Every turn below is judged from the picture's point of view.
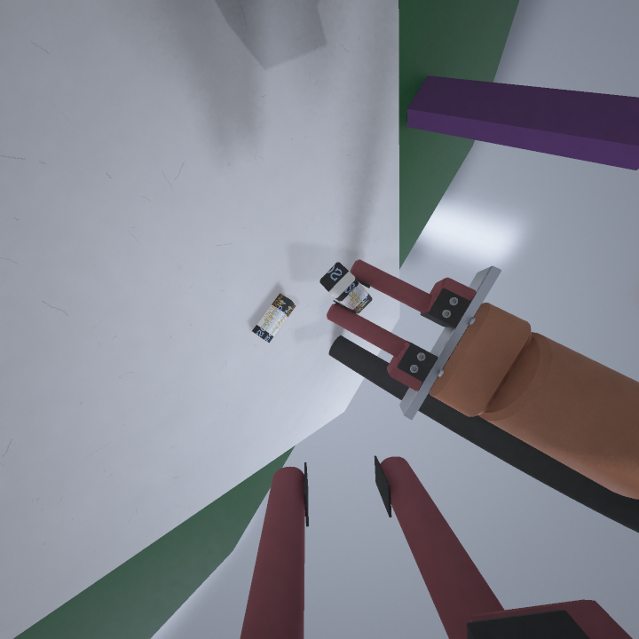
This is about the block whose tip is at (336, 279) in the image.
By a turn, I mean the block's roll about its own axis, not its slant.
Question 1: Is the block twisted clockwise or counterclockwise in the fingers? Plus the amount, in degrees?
Clockwise, 17 deg
